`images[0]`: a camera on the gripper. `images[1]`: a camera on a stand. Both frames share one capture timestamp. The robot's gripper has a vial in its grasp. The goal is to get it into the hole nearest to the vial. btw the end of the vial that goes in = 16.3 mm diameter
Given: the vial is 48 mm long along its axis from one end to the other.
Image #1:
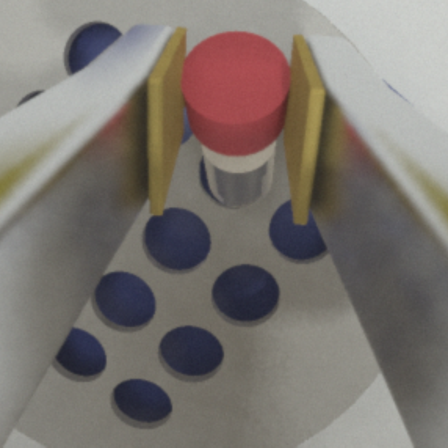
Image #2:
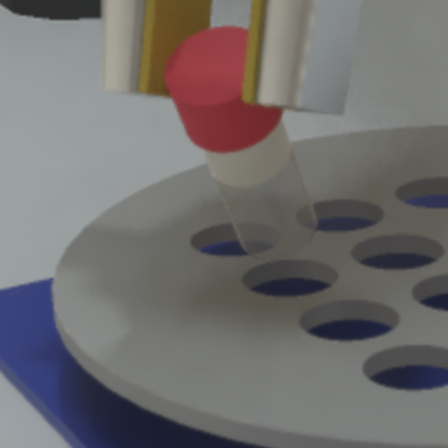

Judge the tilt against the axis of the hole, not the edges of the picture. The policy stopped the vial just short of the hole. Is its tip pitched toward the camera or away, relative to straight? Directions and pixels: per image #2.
Its tip is pitched away from the camera.

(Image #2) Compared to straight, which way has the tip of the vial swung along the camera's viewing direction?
Away from the camera

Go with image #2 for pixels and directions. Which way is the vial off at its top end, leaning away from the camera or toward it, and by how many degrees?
Toward the camera, 28.1°

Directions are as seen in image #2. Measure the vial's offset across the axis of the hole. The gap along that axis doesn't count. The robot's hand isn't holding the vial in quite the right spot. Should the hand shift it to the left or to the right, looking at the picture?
It should shift it to the right.

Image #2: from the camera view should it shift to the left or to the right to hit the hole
to the right

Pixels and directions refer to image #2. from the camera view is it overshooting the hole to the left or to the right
to the left

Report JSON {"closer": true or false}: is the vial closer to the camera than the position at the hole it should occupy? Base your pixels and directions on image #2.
{"closer": false}

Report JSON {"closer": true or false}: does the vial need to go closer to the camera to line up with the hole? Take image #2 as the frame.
{"closer": true}

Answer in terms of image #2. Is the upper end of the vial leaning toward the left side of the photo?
Yes
